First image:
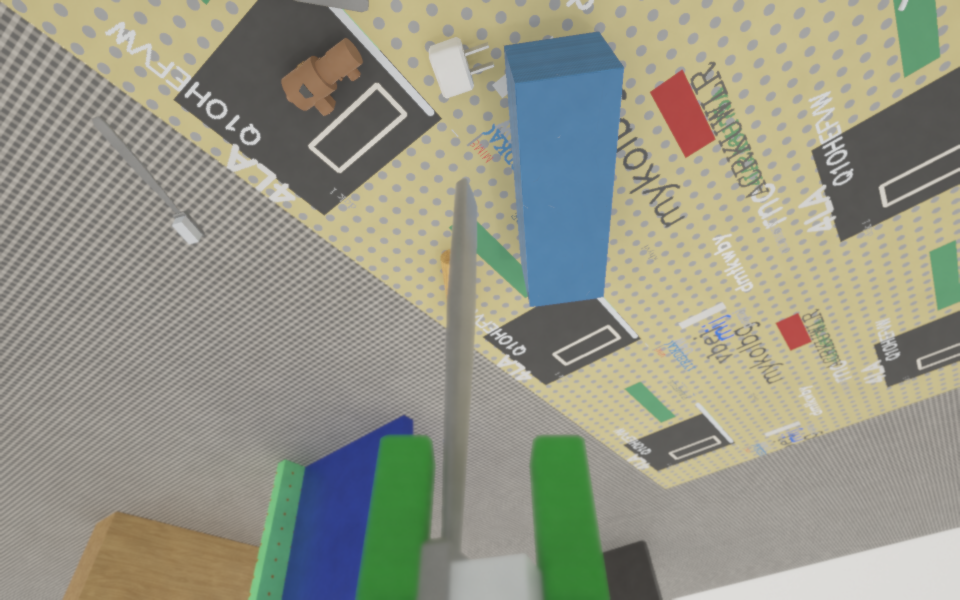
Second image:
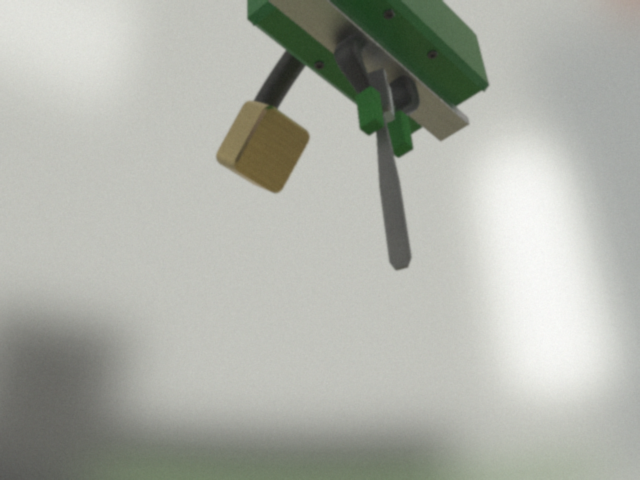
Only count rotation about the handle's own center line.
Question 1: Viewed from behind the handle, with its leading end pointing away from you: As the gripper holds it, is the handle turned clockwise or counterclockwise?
Counterclockwise

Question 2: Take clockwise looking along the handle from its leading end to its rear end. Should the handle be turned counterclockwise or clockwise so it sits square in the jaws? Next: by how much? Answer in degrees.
20° counterclockwise

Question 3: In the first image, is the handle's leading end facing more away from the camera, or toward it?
Away

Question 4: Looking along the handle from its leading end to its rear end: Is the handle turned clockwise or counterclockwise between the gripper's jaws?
Clockwise
